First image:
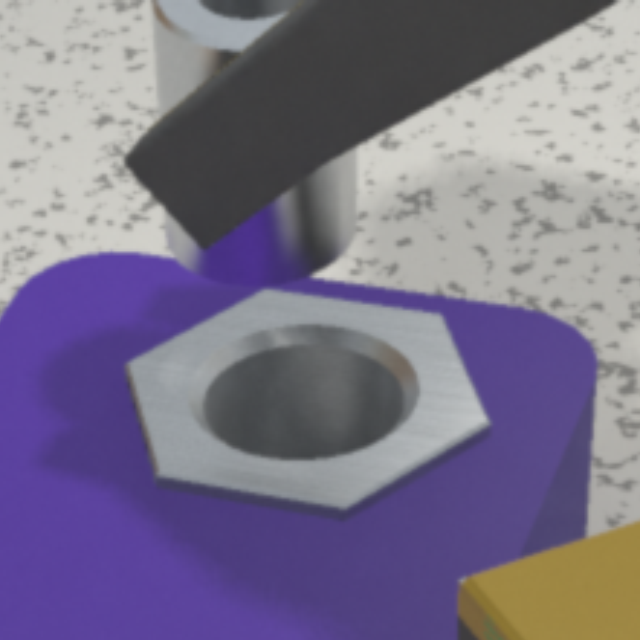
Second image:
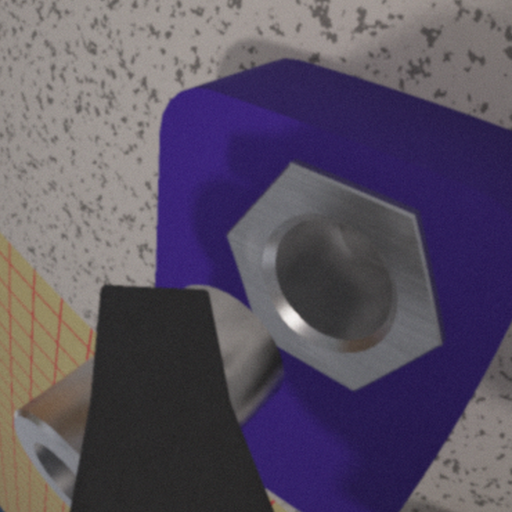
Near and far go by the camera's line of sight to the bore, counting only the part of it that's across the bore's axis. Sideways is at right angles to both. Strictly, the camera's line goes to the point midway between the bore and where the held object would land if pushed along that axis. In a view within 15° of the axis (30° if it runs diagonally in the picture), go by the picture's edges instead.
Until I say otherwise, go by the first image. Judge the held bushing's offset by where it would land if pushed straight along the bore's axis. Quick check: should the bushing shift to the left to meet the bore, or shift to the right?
It should shift to the right.
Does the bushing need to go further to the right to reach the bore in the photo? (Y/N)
Y
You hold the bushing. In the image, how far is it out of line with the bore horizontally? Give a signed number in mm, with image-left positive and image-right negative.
+4 mm
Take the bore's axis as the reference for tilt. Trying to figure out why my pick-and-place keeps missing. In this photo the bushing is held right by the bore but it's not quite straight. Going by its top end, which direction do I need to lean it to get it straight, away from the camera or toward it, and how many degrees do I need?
Away from the camera, 4°
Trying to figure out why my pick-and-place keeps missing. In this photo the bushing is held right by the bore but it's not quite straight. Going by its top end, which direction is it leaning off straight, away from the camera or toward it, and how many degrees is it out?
Toward the camera, 4°
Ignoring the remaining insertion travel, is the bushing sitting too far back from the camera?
Yes.
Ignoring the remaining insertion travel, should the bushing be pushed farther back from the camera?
No.
